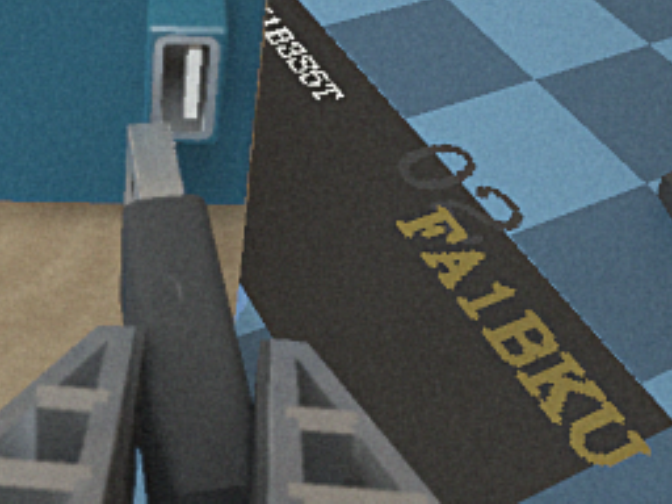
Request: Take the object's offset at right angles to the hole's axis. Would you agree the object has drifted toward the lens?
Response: No
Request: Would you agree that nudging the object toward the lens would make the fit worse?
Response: No
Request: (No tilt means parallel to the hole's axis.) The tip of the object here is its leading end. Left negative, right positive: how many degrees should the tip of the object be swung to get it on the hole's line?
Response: 8.3°
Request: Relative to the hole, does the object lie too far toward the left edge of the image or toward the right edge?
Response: It lies too far toward the left edge.
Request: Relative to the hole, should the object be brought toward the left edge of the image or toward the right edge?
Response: It should be brought toward the right edge.
